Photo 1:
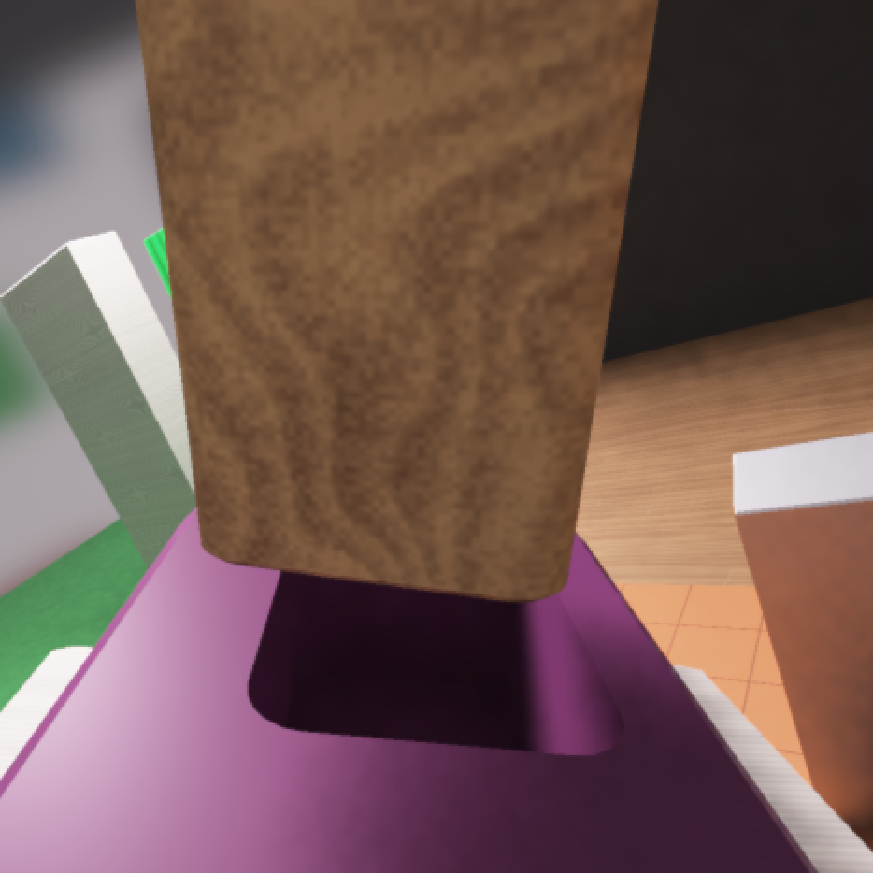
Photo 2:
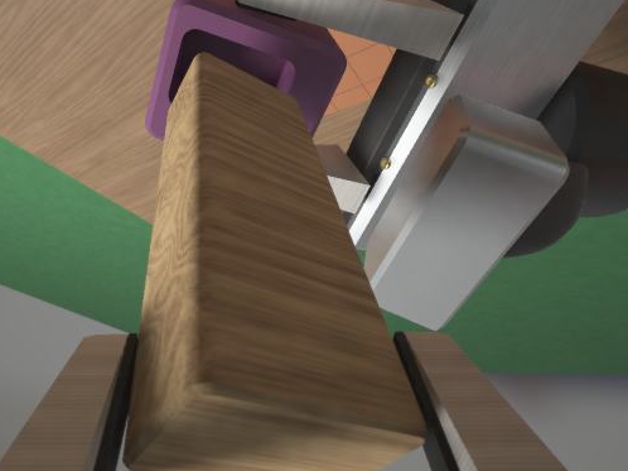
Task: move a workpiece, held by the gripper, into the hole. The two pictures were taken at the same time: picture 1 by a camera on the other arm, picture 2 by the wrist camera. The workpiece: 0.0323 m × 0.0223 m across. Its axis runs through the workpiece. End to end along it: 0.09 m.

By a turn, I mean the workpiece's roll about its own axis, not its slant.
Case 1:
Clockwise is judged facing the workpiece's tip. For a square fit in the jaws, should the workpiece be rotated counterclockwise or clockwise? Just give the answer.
Clockwise
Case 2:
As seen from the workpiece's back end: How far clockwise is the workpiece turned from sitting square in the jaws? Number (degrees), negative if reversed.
29.4
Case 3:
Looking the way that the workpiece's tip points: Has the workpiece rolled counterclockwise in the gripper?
No
